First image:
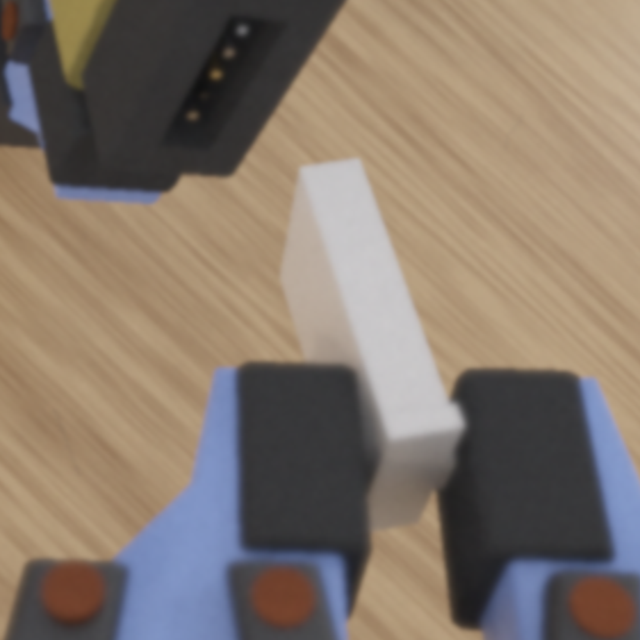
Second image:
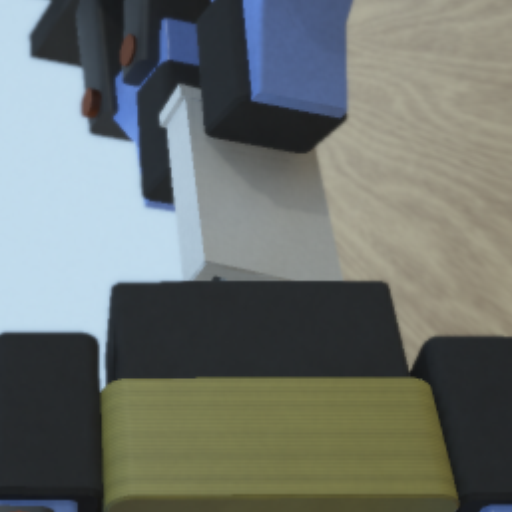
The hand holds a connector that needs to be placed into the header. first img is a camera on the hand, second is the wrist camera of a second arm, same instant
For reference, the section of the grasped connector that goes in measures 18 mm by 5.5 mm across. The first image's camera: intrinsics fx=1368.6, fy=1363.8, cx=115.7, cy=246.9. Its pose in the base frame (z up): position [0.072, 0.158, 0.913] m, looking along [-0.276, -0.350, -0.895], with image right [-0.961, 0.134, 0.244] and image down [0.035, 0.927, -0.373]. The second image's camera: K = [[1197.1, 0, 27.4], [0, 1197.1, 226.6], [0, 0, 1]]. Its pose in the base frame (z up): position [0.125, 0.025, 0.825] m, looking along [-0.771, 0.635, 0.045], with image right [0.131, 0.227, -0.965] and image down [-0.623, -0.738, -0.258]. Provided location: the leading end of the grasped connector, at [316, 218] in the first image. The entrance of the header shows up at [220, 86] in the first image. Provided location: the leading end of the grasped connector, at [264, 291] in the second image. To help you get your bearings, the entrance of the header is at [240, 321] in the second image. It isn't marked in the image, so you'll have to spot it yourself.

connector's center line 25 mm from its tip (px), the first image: [395, 455]
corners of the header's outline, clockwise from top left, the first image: [231, 14], [289, 21], [210, 150], [157, 146]
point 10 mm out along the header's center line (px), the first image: [245, 170]
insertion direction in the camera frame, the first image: [-0.19, -0.82, 0.55]
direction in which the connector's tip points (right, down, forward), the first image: [-0.19, -0.82, 0.55]
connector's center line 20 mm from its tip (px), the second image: [244, 162]
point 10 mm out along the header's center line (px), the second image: [230, 245]
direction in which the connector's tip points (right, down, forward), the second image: [0.00, 0.78, -0.63]
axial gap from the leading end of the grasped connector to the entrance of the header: 10.8 mm
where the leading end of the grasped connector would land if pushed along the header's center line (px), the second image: [277, 372]
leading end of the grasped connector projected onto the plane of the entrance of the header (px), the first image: [287, 131]
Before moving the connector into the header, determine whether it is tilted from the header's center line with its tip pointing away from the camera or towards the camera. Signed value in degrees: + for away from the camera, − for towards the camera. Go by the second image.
0
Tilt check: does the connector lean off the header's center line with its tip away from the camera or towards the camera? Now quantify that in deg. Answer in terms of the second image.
0 degrees
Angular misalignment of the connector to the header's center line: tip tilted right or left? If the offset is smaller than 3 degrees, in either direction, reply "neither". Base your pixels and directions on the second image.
neither
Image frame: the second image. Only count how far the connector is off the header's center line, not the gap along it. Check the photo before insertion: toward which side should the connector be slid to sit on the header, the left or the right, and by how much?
The left, 3.0 mm
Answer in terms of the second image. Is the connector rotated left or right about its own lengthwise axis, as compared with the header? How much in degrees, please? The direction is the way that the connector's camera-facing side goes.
right, 20 degrees
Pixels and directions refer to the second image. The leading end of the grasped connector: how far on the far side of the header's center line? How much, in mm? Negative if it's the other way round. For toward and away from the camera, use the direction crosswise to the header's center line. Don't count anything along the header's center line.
+10.7
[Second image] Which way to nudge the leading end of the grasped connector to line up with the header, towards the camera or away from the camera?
towards
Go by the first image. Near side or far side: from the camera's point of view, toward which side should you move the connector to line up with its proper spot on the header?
Near side
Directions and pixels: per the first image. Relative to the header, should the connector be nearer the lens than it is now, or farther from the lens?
Nearer
